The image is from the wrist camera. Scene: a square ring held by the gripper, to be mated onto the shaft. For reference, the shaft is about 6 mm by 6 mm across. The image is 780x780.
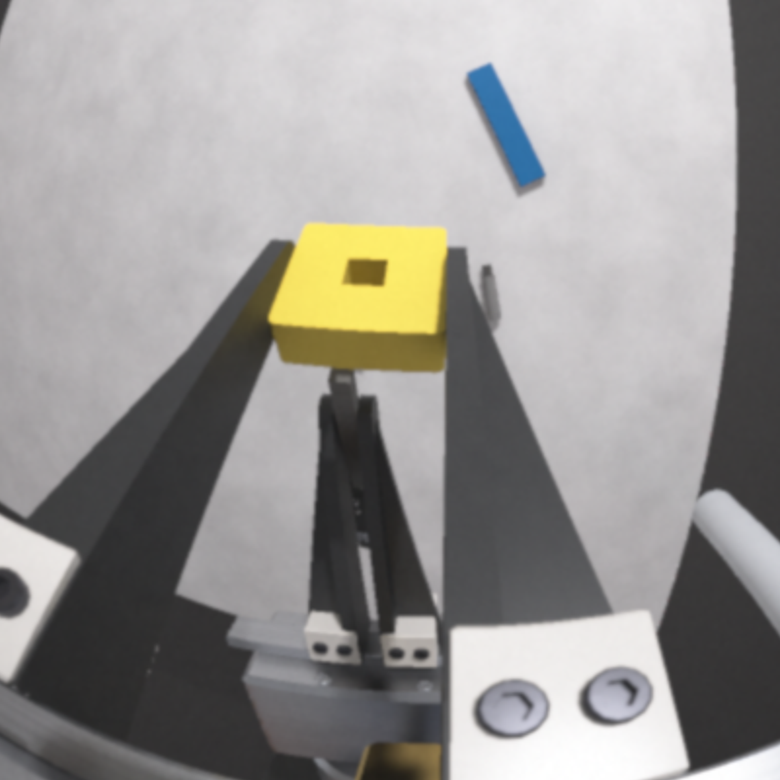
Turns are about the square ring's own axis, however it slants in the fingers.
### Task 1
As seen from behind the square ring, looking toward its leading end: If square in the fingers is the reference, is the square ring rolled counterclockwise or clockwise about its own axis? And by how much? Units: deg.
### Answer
0°

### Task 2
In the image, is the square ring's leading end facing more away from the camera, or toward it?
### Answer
away
